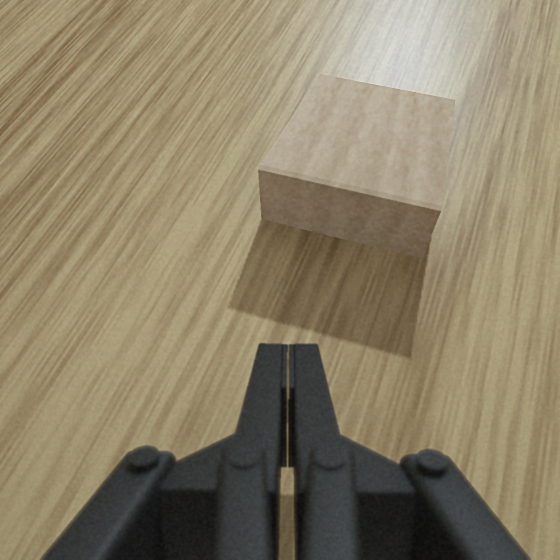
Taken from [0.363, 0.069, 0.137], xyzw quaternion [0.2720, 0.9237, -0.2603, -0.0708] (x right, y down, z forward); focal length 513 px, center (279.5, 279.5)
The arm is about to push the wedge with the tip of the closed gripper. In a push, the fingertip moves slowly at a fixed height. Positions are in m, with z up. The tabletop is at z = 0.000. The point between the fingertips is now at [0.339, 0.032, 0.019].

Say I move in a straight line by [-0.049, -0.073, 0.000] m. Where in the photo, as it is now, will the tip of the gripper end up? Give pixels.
[292, 124]

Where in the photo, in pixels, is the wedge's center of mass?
[361, 160]

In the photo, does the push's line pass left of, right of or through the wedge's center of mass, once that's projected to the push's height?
Left of it

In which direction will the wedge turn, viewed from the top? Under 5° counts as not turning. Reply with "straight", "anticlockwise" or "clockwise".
clockwise

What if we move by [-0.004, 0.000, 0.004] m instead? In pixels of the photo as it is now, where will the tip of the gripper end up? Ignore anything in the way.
[303, 364]

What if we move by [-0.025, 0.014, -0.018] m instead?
[391, 397]
